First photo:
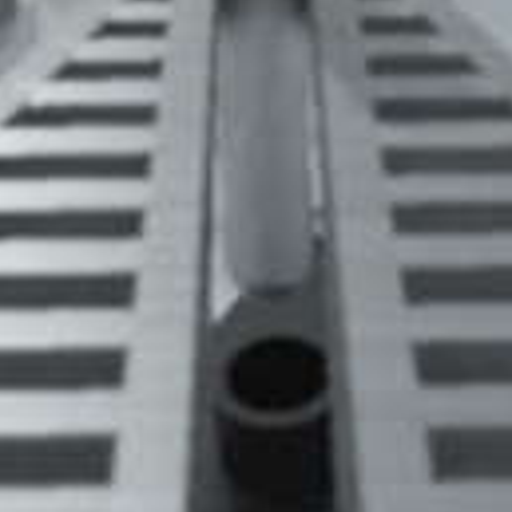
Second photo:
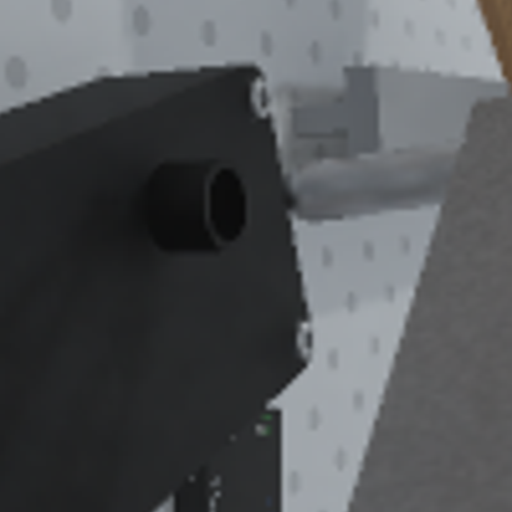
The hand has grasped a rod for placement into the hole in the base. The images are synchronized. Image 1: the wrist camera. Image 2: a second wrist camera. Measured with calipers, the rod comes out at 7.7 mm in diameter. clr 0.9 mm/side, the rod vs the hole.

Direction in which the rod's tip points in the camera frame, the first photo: [0.02, 0.96, 0.28]
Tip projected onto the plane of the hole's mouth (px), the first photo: [276, 364]
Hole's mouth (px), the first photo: [277, 373]
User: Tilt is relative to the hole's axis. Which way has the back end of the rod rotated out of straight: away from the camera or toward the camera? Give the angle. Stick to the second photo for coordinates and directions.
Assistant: Away from the camera, 10.1°
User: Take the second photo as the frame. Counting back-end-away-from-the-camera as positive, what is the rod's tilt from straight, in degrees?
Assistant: 10.1 degrees
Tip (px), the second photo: [285, 196]
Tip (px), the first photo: [269, 294]
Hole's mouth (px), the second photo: [228, 205]
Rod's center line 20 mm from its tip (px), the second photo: [437, 174]
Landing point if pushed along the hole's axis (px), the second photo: [230, 198]
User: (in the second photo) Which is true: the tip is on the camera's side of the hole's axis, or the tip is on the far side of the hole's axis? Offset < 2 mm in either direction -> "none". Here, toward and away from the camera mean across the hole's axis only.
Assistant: none
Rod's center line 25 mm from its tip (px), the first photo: [263, 28]
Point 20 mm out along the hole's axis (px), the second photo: [367, 198]
